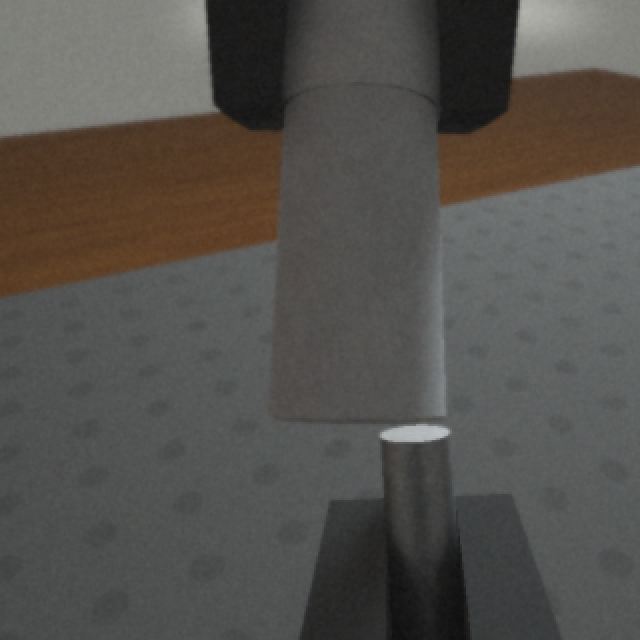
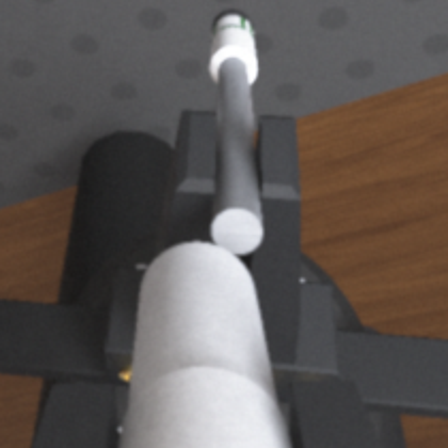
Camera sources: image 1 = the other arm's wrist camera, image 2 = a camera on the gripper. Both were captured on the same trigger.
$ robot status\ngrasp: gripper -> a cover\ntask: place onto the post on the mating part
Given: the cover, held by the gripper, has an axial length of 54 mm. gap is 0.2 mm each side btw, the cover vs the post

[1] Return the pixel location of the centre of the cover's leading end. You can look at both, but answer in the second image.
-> [197, 297]
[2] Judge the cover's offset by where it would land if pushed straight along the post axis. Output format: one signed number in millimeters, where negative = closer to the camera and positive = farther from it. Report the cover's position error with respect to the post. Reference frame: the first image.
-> -7
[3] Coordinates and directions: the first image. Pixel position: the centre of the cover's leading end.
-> [356, 418]
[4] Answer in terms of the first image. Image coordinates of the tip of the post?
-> [414, 433]
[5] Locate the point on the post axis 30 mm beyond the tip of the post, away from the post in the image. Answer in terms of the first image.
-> [391, 93]
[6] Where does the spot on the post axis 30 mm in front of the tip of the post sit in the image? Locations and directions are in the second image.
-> [241, 445]
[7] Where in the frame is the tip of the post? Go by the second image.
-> [236, 231]
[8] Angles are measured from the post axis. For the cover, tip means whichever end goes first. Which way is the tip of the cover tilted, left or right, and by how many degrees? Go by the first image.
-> Left, 4 degrees
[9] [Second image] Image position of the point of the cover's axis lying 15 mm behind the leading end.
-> [201, 377]
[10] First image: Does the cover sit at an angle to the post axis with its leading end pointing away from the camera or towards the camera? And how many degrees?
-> 8° towards
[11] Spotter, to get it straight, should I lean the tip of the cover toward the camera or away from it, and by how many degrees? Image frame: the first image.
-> Away from the camera, 8°
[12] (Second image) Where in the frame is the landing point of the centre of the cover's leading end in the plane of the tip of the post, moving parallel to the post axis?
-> [198, 281]
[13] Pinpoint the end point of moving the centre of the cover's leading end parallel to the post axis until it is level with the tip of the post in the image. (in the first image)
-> [359, 459]
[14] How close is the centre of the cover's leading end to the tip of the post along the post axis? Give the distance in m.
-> 0.003 m
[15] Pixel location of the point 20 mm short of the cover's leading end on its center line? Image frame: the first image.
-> [360, 165]
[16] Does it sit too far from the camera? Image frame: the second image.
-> Yes.
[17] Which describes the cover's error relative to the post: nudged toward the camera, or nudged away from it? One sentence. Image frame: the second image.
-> It's nudged away from the camera.
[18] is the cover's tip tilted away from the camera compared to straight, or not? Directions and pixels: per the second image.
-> yes
